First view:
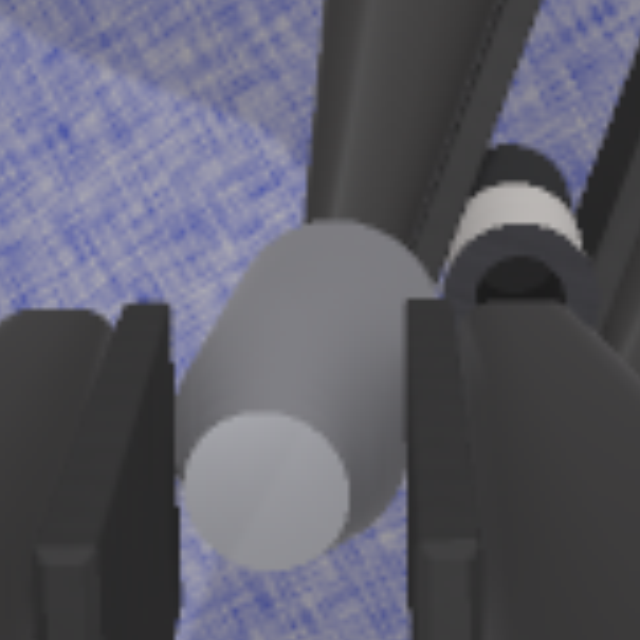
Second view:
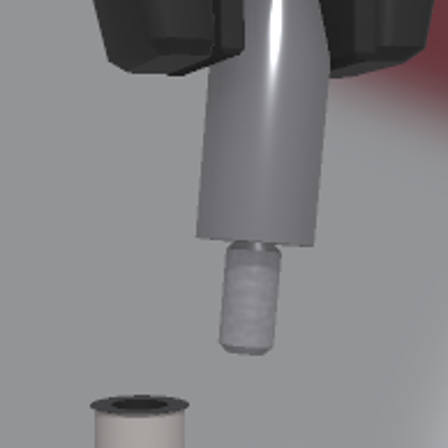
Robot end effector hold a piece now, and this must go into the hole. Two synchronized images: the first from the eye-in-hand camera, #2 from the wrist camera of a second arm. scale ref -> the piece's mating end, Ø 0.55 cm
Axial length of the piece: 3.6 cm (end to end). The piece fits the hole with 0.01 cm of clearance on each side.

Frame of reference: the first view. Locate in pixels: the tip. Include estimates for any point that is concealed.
(360, 265)

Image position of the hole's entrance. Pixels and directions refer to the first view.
(520, 300)

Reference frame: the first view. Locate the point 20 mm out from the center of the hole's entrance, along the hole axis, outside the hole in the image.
(533, 408)

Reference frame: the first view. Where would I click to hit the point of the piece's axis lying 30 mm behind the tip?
(285, 445)

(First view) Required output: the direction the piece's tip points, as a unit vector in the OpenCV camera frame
[0.13, -0.20, 0.97]

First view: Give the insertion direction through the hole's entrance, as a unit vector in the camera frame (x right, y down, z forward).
[0.04, -0.20, 0.98]

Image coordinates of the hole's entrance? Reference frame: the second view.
(139, 404)

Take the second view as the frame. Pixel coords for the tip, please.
(245, 352)

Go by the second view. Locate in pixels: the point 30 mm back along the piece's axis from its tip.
(271, 46)

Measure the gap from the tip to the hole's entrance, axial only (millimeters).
5.3 mm

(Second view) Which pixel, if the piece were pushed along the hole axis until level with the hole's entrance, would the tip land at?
(244, 405)

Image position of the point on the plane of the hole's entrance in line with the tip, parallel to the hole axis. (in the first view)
(363, 242)

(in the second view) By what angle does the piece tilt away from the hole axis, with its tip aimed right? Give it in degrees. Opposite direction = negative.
-4

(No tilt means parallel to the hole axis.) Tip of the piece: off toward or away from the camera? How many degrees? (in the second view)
Toward, 2°

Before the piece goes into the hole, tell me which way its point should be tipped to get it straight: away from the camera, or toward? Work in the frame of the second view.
Away

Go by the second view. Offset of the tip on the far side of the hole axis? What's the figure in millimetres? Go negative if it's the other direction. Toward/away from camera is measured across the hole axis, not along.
0.0
